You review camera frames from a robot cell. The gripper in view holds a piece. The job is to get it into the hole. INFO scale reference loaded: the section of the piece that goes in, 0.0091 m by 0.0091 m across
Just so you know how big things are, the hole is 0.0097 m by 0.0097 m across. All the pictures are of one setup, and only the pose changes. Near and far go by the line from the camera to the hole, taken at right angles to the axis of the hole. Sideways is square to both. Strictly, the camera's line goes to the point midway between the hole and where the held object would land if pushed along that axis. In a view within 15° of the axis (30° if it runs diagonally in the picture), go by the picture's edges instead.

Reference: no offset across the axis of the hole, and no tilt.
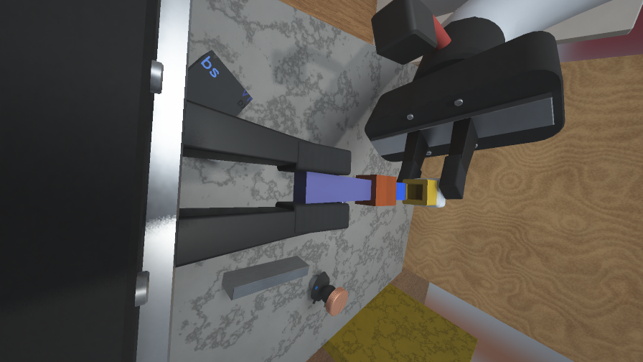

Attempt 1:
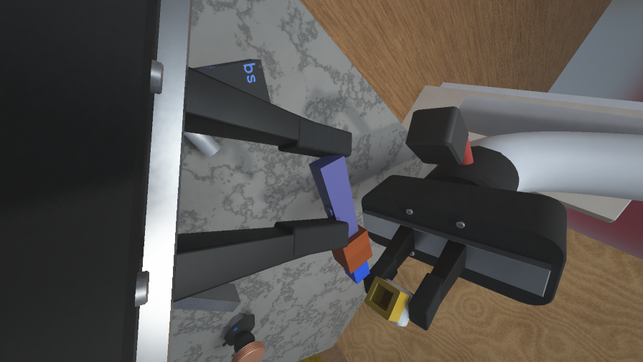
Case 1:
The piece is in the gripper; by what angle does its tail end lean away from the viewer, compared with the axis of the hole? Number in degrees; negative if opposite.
-8
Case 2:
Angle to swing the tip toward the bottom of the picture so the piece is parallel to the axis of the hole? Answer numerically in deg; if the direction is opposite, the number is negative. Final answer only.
-30
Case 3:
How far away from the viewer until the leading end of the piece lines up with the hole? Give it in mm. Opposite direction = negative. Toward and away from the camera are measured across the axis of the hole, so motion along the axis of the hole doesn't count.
-7.1
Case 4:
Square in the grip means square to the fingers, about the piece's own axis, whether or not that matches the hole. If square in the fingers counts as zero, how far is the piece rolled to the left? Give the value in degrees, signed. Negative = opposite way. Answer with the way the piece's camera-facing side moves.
28
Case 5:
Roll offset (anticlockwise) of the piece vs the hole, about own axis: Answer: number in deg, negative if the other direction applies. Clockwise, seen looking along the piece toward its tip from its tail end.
-7
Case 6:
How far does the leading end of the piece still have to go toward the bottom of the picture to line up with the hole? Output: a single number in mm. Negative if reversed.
6.4

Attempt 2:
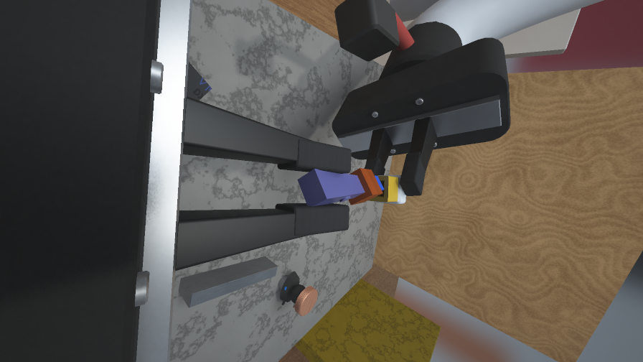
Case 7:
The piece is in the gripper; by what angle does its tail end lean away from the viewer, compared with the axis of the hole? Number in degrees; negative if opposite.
-11
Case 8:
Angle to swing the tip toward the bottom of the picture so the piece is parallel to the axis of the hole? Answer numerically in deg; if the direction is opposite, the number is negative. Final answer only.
2
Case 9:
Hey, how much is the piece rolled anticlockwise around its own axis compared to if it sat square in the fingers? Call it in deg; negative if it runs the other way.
27
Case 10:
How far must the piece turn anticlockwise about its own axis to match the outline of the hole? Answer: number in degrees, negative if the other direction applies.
-27
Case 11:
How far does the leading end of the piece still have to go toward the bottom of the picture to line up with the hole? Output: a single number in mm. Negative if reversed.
1.5

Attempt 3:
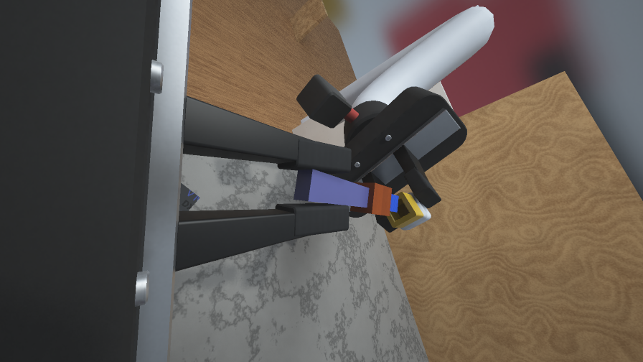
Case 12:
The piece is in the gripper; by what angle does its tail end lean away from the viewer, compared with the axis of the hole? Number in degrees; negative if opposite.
3
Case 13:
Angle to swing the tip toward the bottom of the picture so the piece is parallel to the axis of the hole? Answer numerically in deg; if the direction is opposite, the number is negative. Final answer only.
-1
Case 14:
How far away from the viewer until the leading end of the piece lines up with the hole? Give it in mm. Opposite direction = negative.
-2.5
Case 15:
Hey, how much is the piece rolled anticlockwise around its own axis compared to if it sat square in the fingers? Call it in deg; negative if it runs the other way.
0
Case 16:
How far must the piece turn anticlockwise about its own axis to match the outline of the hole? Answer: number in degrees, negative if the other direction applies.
36
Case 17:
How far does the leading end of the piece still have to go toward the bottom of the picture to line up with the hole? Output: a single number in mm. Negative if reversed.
2.9

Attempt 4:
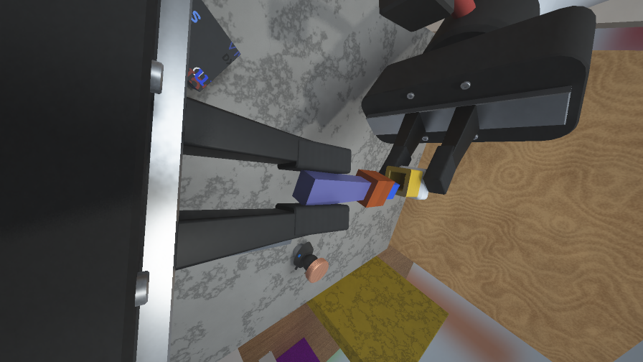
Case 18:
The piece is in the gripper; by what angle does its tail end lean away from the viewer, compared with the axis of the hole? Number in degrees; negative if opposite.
-6
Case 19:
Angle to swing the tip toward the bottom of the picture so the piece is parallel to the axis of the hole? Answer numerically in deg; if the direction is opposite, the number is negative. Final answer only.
1
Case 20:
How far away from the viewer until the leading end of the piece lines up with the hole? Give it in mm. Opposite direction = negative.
-2.5
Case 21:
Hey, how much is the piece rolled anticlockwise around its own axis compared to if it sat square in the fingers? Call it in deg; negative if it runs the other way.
-27
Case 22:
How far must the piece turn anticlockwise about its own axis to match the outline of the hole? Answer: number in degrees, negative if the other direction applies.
16
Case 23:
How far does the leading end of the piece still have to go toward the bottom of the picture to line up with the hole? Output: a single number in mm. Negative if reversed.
-4.5

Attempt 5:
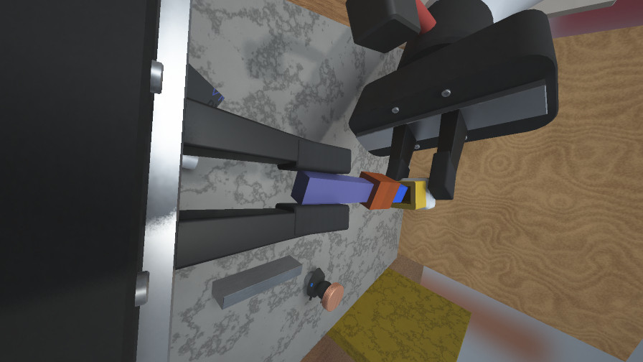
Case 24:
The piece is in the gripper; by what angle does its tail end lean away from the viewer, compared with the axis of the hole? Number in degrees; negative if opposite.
1
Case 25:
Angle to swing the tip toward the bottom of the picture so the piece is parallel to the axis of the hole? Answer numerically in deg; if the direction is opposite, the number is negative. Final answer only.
-5
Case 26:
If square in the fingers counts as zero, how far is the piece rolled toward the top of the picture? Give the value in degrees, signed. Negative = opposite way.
-24
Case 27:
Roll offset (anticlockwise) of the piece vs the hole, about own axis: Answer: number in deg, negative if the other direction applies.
-24
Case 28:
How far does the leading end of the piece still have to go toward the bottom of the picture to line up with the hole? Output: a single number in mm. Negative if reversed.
2.4

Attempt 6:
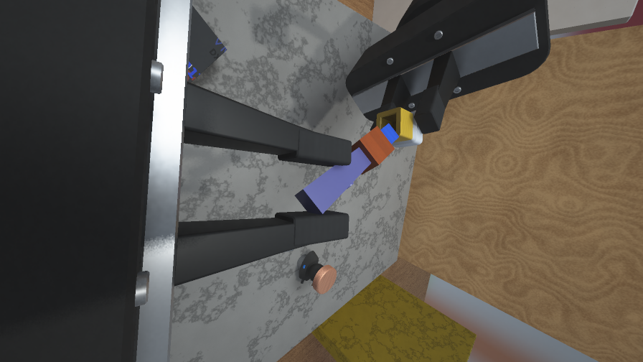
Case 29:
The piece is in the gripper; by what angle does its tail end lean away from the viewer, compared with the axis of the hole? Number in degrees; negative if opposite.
-20
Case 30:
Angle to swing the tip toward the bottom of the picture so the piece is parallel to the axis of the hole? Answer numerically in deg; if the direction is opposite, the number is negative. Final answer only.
29
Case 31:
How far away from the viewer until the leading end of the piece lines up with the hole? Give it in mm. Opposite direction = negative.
5.4
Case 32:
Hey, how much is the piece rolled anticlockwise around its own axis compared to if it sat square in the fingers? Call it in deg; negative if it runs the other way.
23
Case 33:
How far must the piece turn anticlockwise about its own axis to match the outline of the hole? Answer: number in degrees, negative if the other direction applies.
-22
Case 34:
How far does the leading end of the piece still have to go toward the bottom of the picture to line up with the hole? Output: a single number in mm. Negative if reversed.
-5.0

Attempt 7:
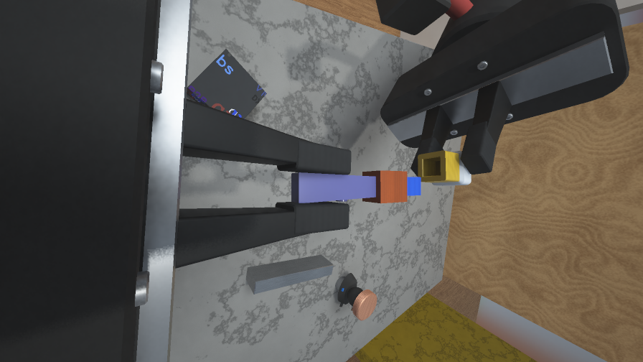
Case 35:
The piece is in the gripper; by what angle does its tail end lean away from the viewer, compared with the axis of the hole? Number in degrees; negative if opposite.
3
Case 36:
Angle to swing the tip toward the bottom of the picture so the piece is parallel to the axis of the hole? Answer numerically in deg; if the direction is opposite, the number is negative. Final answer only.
3
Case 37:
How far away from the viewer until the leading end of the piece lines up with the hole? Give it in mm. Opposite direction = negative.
-0.8
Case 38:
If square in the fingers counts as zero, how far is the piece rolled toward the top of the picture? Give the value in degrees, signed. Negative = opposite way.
0
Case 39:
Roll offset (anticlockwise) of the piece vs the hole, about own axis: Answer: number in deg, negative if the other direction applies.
-3
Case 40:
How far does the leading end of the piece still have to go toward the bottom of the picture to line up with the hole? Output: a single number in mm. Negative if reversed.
-11.1
